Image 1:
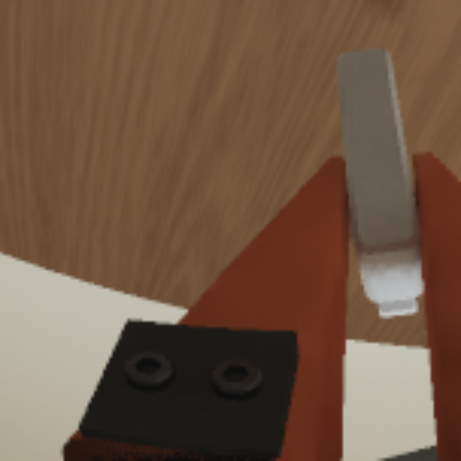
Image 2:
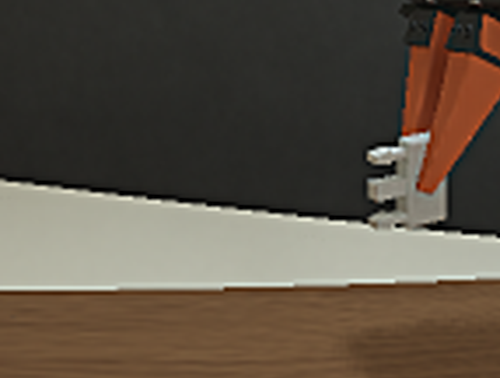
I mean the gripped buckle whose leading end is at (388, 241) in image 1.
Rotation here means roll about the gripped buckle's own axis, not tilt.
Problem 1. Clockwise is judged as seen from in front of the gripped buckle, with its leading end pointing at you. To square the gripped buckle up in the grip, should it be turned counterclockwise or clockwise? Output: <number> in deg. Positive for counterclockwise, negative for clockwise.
4.7
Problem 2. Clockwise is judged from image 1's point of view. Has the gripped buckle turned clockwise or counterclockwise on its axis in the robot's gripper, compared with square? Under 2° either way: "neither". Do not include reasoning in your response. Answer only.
counterclockwise
